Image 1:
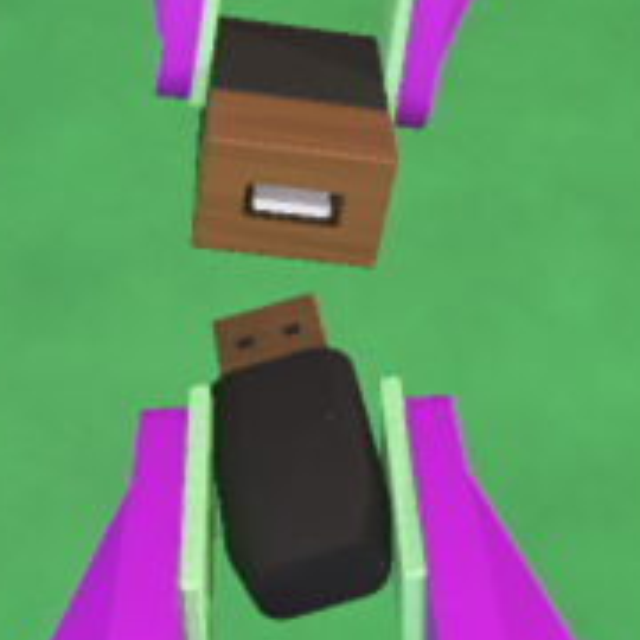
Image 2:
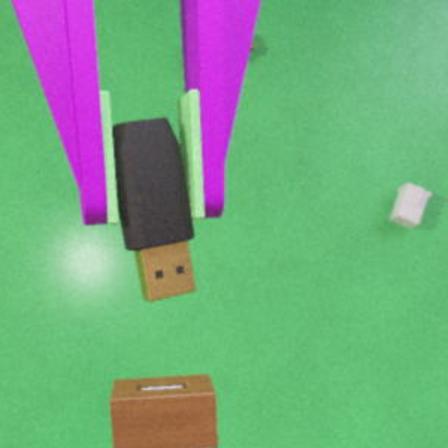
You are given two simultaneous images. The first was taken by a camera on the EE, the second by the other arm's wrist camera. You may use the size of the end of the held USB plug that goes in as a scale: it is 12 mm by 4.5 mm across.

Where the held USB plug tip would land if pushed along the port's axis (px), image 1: (265, 222)
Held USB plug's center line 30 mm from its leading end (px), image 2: (146, 164)
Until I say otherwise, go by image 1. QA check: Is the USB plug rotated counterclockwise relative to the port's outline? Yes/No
Yes
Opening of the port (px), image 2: (162, 385)
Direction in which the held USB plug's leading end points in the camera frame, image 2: [0.17, 0.96, 0.22]
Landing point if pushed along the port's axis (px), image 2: (174, 381)
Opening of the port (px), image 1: (293, 205)
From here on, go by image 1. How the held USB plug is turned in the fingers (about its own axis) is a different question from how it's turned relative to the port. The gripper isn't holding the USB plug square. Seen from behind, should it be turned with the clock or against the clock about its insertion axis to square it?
It should be turned with the clock.
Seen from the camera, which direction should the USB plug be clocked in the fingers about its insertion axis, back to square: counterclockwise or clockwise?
clockwise
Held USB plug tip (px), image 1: (266, 320)
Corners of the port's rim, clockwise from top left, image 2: (135, 384), (187, 381), (189, 387), (135, 390)
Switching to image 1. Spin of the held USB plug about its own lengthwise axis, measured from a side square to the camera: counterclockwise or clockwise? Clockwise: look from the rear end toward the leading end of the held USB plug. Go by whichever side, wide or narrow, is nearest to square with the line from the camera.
Counterclockwise
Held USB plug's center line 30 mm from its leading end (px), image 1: (306, 510)
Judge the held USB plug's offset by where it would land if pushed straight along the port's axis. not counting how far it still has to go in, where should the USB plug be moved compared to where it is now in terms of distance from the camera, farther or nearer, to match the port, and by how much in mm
nearer, 2.3 mm
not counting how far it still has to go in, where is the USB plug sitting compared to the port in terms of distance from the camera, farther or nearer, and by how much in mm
farther, 2.3 mm
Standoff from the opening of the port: 20.8 mm
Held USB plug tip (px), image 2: (169, 296)
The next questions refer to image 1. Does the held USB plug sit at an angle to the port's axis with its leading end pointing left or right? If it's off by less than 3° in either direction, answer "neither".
Left
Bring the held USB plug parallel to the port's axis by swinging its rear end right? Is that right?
No
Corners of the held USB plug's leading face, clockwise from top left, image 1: (210, 320), (313, 290), (322, 320), (221, 349)
